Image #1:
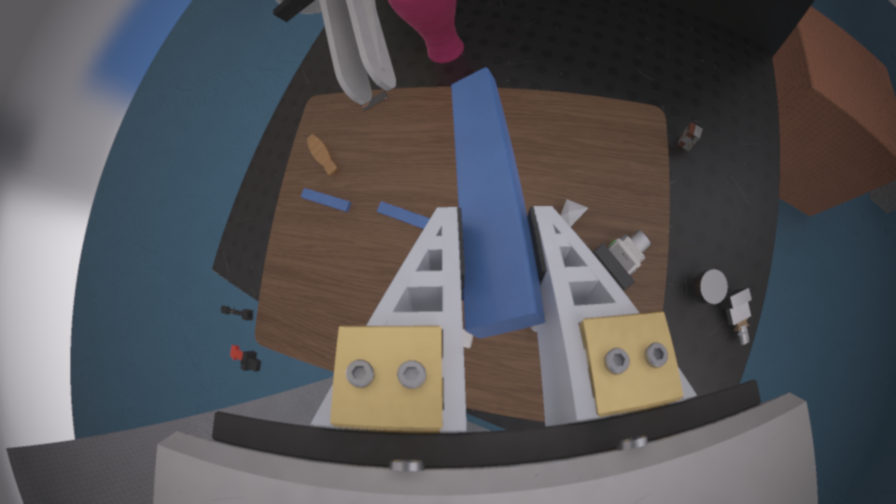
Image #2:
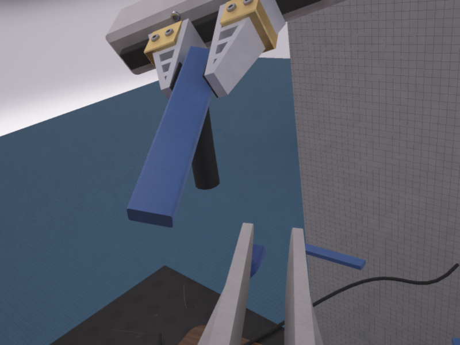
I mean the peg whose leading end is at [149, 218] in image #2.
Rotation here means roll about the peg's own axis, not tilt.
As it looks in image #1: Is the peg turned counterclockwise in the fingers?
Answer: Yes
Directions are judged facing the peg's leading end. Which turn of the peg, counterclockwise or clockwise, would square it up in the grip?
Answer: Counterclockwise
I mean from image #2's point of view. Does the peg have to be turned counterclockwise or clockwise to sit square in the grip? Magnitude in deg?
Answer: Counterclockwise, 31°
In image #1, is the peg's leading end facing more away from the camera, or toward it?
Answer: Away
